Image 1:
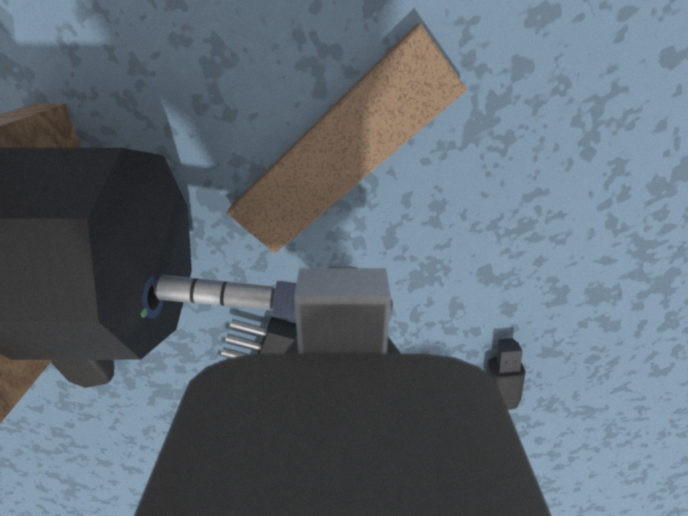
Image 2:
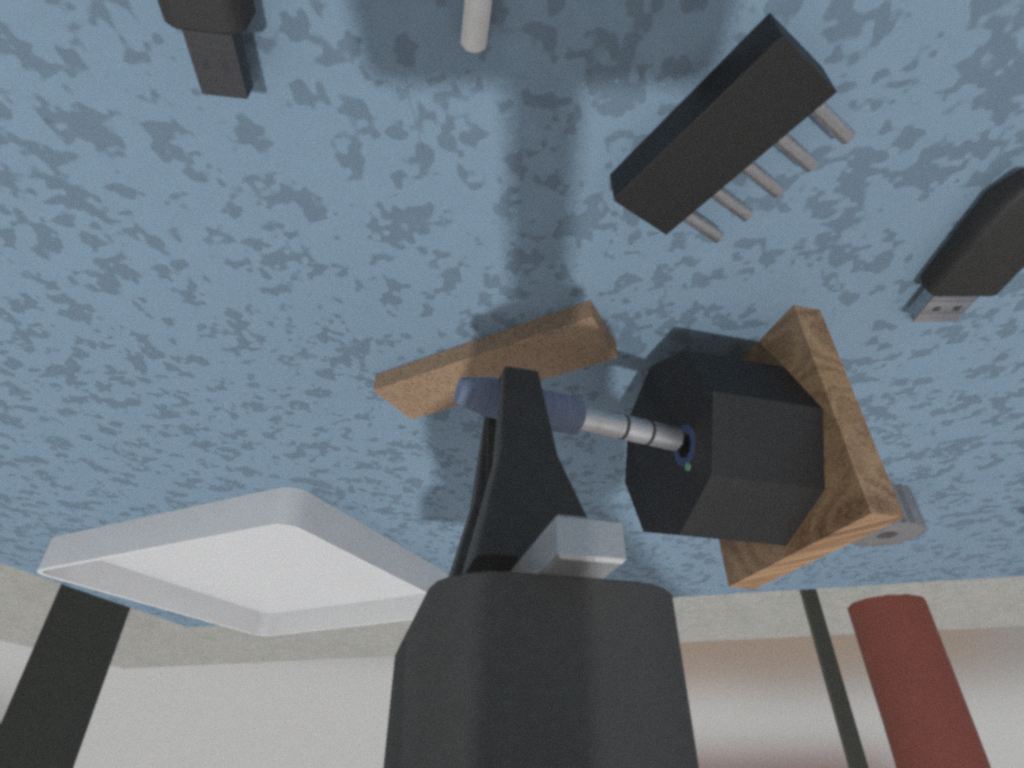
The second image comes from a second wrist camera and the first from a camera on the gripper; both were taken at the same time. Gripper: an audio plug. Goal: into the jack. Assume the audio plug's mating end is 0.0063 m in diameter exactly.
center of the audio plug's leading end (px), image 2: [678, 439]
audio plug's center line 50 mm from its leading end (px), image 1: [350, 306]
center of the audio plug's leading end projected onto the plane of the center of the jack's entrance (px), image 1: [156, 286]
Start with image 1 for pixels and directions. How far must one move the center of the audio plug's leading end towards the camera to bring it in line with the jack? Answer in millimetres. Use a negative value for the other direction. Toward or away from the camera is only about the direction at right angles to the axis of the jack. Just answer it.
1
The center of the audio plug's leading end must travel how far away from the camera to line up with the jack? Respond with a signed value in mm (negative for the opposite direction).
-1
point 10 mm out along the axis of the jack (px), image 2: [648, 440]
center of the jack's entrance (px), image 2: [684, 445]
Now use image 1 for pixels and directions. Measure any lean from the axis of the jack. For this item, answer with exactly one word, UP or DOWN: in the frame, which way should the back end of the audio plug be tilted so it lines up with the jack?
UP
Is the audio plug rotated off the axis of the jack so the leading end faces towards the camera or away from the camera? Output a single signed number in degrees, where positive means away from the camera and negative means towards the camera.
-5
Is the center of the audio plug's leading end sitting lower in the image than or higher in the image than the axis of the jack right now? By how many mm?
higher, 3 mm
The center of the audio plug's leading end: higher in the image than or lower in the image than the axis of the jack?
higher
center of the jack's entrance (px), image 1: [153, 296]
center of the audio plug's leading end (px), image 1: [157, 286]
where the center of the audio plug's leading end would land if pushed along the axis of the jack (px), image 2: [679, 439]
